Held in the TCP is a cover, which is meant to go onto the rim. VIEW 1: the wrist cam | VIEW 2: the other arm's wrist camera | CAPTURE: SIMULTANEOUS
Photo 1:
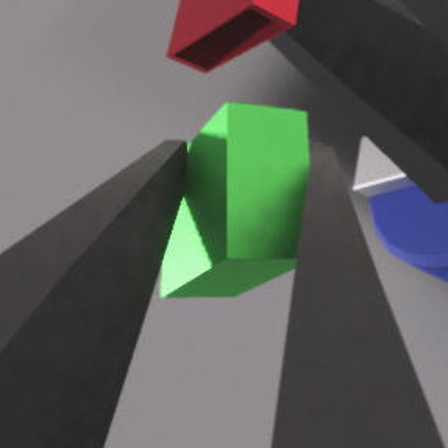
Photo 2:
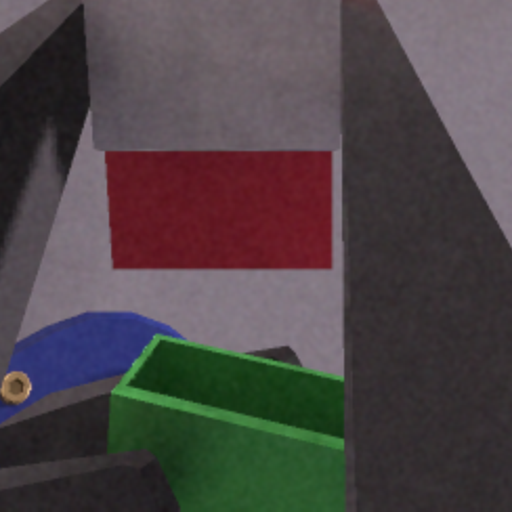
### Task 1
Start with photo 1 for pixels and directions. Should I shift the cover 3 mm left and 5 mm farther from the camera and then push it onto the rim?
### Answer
No. That move goes the wrong way. Tilt the cover's back end 10° left, pivoting on its leading end. Roll it 14° clockwise, as seen from its back end. Move the cover 3 mm left and 5 mm closer to the camera. Then slide it straight on.
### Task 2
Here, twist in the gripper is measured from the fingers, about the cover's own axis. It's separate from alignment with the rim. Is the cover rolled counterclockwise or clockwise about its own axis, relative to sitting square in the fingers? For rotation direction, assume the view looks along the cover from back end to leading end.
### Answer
Clockwise
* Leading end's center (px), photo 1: (231,140)
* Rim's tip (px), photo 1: (227,42)
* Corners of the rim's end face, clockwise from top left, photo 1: (166,56), (253,3), (295,25), (205,73)
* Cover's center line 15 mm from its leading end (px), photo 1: (231,255)
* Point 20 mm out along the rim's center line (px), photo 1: (198,185)
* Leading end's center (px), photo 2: (251,386)
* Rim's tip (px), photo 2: (226,248)
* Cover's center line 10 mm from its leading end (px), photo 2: (243,482)
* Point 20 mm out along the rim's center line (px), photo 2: (231,416)
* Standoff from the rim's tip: 12 mm
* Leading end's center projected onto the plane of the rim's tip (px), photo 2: (248,280)
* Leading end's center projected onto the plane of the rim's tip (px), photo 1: (245,61)
